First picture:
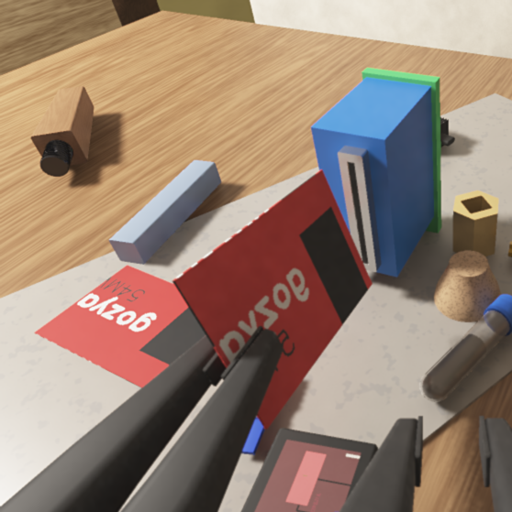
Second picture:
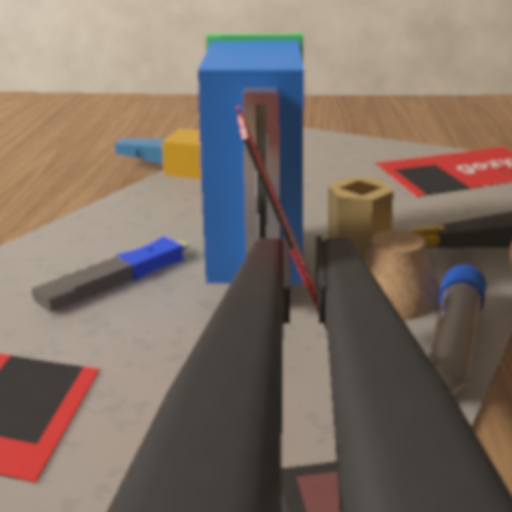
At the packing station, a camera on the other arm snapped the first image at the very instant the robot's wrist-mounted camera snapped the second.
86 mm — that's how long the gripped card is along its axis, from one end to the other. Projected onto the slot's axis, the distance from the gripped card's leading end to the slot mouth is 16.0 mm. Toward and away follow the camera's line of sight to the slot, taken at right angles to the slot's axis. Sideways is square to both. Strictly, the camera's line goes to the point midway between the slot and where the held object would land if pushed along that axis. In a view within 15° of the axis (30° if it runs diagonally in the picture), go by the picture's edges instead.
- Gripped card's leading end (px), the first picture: (348, 229)
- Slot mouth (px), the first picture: (358, 217)
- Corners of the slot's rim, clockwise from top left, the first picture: (347, 162), (354, 163), (368, 264), (362, 263)
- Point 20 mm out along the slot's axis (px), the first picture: (337, 244)
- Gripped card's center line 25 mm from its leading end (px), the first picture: (320, 258)
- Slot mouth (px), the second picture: (261, 189)
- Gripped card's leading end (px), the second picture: (273, 190)
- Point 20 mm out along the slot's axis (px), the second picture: (261, 213)
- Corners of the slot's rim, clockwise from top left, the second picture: (255, 104), (265, 104), (267, 266), (258, 266)
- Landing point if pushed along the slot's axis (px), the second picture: (272, 172)
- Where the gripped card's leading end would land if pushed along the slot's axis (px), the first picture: (364, 208)
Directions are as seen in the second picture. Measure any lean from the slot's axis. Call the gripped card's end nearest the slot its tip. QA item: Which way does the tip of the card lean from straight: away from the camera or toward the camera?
The tip leans 11° away from the camera.
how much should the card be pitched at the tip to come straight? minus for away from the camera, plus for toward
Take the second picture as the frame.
+11°
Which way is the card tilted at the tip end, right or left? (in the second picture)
Left
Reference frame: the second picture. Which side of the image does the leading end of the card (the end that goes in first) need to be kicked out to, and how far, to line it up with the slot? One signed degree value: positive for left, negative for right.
-3°
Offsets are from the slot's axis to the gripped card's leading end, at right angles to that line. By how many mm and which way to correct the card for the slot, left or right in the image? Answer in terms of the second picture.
3.5 mm left
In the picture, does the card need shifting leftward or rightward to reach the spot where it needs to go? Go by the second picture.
It needs shifting leftward.
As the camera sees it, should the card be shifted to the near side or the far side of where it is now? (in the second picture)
the far side
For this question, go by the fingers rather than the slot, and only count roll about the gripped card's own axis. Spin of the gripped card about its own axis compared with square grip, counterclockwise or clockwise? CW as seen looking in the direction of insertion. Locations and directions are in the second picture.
Counterclockwise
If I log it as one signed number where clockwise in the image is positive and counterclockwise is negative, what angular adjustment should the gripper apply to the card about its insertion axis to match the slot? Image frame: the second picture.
22°
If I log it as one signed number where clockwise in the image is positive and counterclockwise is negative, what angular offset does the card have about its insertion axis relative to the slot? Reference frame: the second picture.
-22°
